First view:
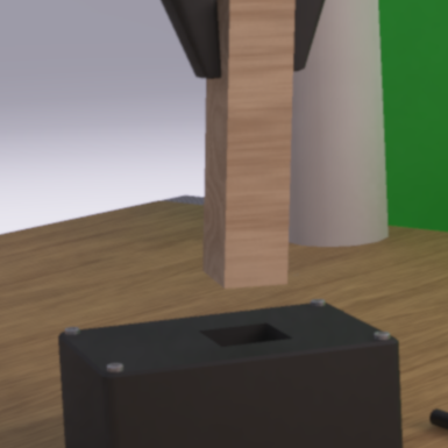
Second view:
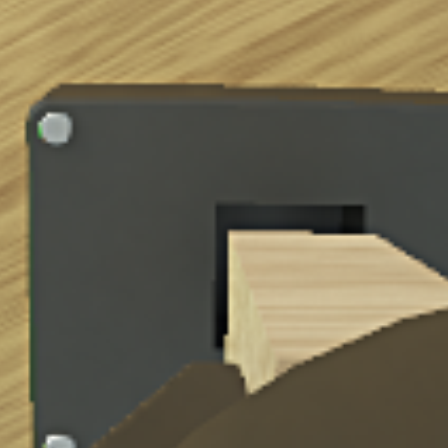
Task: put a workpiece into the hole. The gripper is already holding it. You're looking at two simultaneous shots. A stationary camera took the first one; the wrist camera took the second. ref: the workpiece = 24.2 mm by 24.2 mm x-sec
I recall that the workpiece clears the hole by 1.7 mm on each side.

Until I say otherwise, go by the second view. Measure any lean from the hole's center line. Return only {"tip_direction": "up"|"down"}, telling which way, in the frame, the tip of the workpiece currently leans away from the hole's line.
{"tip_direction": "down"}
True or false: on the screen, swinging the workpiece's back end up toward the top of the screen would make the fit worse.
True
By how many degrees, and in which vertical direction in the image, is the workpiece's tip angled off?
5° down
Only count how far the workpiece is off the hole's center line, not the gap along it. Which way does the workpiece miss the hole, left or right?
left
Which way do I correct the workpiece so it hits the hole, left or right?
right
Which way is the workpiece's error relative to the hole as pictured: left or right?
Left
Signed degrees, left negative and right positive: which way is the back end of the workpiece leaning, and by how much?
-2°
